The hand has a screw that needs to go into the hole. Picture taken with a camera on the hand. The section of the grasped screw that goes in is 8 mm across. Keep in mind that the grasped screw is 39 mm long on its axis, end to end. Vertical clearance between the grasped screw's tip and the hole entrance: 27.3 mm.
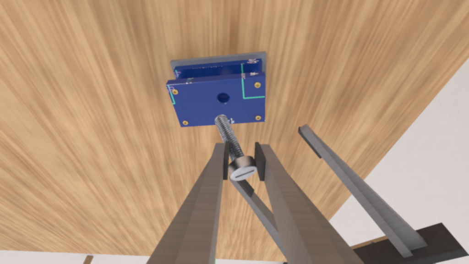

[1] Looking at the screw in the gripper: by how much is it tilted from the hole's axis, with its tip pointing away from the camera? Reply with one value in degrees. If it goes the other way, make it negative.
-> -8.4
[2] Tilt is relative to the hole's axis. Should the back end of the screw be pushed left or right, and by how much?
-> Left, 22.6°
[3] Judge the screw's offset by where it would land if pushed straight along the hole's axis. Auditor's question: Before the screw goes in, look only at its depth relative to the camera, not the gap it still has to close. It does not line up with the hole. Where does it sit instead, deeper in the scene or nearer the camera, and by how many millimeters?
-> Nearer the camera, 2.9 mm
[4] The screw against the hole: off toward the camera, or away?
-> toward the camera
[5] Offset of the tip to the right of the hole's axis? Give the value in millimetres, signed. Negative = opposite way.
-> -0.5
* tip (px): (220, 118)
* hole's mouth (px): (223, 98)
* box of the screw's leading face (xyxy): [214, 114, 226, 123]
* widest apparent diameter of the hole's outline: 12 px
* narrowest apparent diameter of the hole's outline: 10 px
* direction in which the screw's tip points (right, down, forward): [-0.35, -0.74, 0.57]
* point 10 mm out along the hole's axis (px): (222, 106)
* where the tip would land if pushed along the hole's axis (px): (222, 95)
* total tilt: 24.0 degrees
